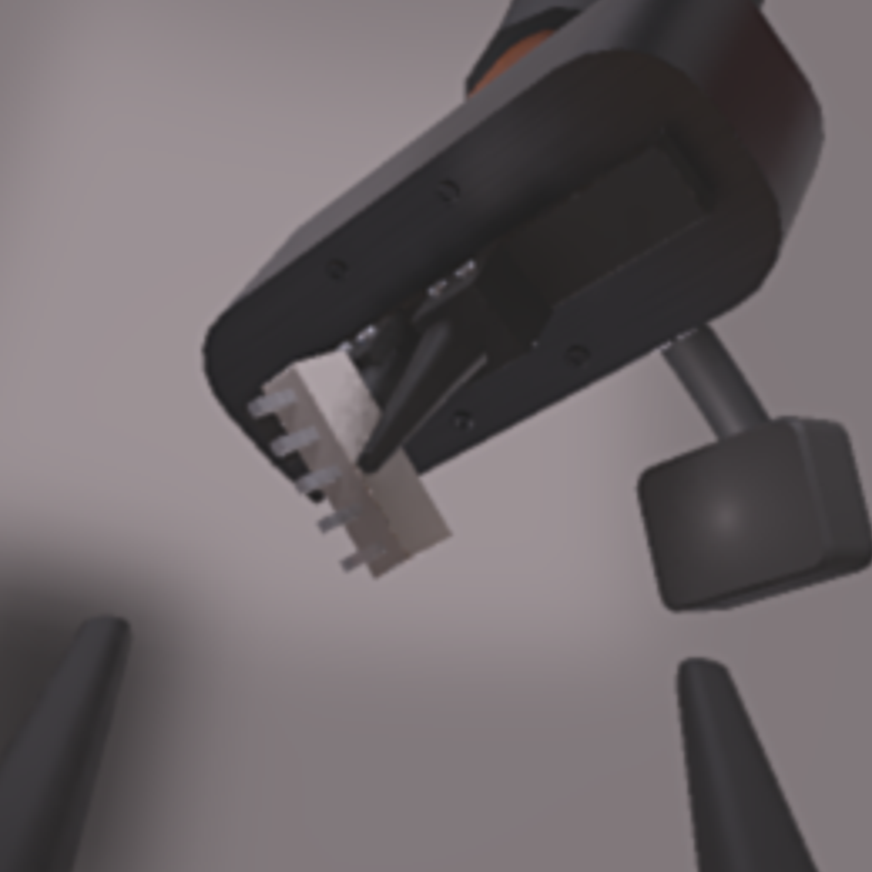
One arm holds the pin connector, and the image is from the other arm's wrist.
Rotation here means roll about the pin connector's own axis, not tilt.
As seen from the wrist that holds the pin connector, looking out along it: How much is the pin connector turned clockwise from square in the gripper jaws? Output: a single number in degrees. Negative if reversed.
5

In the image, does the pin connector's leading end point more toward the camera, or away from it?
toward
